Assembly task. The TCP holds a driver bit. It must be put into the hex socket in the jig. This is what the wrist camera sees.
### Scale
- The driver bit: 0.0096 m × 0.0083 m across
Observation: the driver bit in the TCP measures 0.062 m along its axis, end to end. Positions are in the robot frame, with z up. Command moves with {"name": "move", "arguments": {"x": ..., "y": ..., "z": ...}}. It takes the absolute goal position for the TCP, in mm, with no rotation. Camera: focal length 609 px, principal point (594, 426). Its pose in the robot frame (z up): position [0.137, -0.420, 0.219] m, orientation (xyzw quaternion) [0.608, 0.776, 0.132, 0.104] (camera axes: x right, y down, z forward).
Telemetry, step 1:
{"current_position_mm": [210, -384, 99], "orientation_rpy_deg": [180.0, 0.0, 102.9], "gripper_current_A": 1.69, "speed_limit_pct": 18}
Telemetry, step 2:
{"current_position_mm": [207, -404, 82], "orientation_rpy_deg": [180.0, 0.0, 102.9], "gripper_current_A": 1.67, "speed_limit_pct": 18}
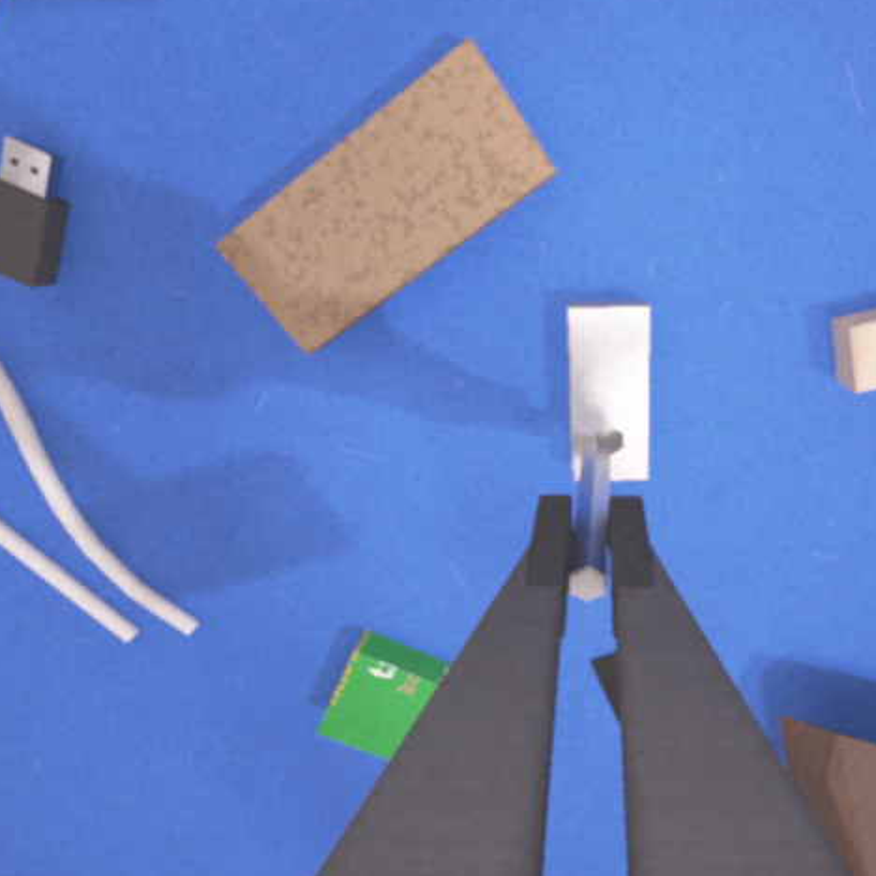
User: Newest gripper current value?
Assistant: 1.67 A

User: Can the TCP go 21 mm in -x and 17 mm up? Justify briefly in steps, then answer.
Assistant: Now at [207, -404, 82]
Move by [-21, 0, 17]
x: 207 - 21 = 186
y: -404 + 0 = -404
z: 82 + 17 = 99
Answer: {"name": "move", "arguments": {"x": 186, "y": -404, "z": 99}}

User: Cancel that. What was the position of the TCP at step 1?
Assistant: [210, -384, 99]
